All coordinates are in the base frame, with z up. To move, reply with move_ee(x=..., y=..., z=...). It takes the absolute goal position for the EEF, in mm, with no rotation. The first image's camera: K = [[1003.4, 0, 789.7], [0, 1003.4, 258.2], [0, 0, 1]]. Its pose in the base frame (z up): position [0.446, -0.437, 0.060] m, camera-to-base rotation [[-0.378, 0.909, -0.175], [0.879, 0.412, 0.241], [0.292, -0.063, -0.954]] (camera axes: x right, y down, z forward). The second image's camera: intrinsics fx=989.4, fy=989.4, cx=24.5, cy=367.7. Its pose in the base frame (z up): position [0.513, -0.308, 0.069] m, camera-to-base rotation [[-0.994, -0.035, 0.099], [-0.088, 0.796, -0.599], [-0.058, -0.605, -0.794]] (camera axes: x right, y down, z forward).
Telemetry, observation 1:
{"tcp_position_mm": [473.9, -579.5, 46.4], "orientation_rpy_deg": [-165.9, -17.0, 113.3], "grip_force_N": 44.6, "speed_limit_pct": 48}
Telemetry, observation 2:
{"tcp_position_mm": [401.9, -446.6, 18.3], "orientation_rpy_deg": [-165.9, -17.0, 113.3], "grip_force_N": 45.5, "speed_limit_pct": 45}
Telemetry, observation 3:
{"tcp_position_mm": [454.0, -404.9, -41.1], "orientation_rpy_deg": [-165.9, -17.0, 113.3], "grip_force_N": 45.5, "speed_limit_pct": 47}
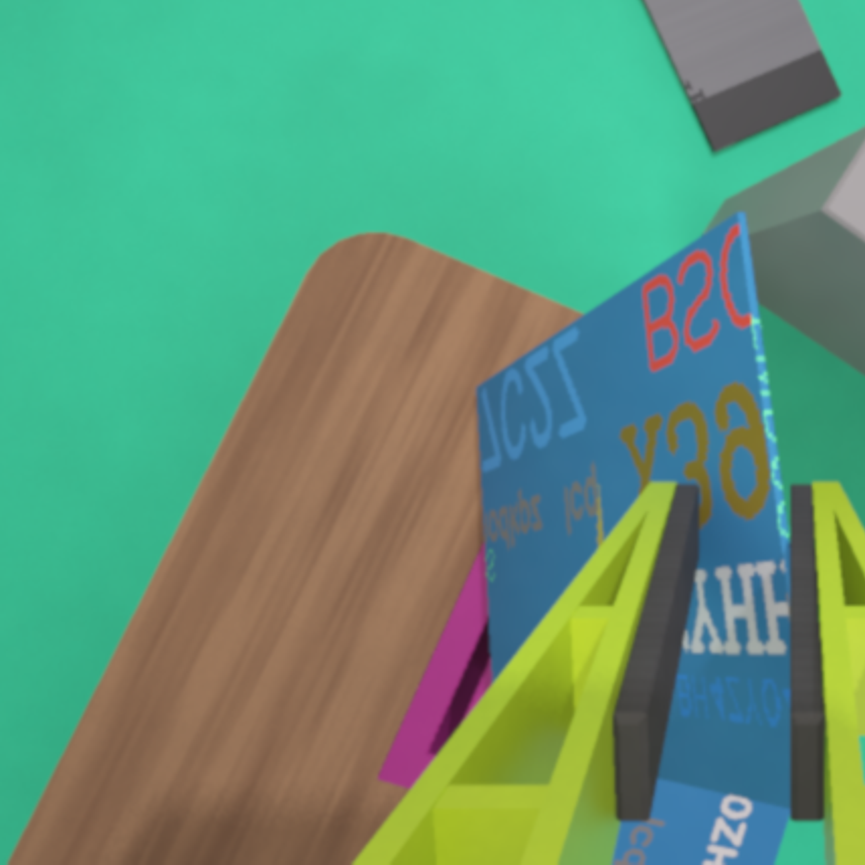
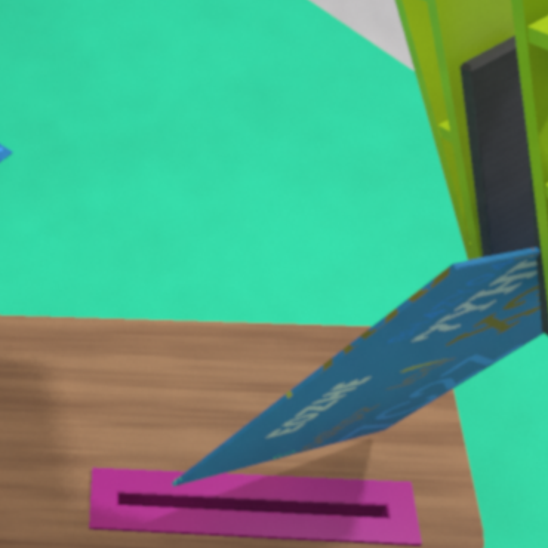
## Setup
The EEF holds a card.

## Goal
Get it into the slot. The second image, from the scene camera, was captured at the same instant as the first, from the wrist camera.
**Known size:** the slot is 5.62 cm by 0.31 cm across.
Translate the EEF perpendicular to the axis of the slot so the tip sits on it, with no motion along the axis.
move_ee(x=459.7, y=-398.2, z=-41.1)
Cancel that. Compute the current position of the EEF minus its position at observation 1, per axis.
[-19.9, 174.6, -87.5]
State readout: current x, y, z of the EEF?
[454.0, -404.9, -41.1]
